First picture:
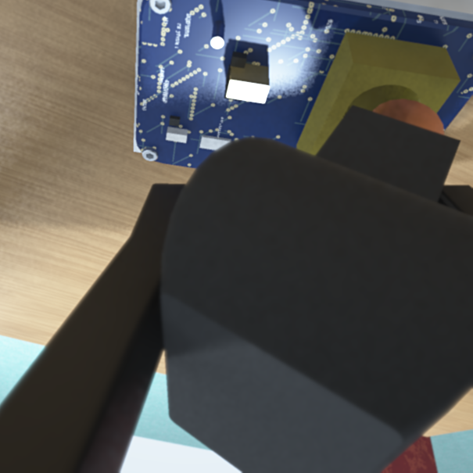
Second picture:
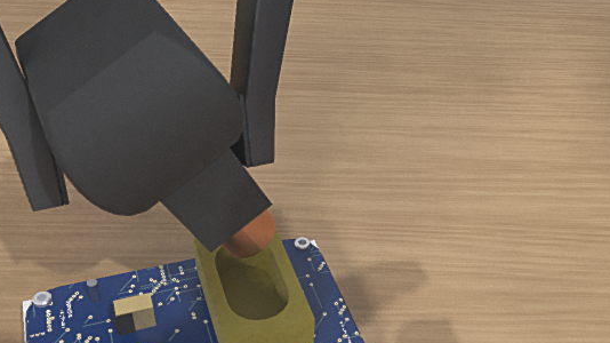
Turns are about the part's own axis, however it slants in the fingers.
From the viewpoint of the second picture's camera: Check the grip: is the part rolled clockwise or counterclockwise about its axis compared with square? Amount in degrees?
Clockwise, 2 degrees

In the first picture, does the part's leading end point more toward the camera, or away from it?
Away

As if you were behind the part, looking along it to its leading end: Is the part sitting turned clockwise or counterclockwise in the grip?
Clockwise

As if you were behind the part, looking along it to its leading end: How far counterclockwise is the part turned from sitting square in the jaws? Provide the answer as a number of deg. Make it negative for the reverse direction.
-2

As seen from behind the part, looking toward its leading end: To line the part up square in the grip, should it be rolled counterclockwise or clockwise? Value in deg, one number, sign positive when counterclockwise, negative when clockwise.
2
